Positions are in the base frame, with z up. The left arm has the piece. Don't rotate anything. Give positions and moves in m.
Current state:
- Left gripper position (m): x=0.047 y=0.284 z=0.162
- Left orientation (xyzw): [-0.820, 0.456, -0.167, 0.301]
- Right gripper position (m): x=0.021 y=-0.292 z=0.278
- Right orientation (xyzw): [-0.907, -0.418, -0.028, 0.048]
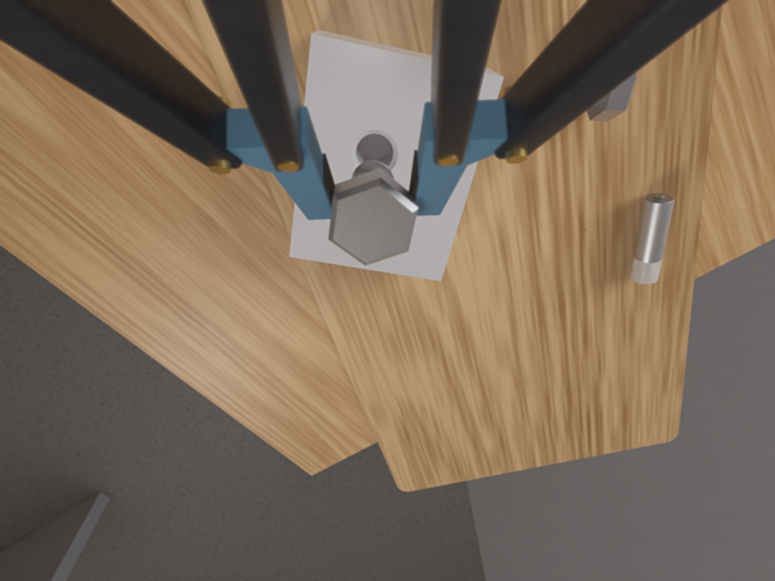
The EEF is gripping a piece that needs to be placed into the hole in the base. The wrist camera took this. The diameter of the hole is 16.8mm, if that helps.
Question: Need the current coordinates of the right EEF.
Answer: x=0.021 y=-0.292 z=0.278
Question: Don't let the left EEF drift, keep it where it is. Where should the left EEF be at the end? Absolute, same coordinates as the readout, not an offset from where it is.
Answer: x=0.047 y=0.284 z=0.162
